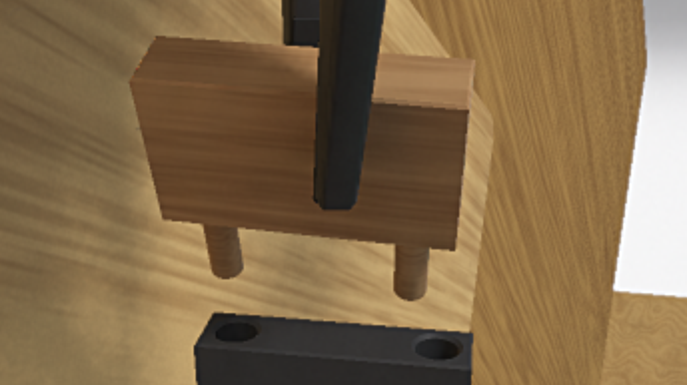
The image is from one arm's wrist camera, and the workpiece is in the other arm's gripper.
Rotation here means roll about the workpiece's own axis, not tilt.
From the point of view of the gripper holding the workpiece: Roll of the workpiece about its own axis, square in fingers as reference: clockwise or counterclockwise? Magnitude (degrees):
24.1° clockwise
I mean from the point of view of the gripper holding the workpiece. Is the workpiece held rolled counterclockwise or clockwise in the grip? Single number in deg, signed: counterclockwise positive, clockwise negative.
-24.1
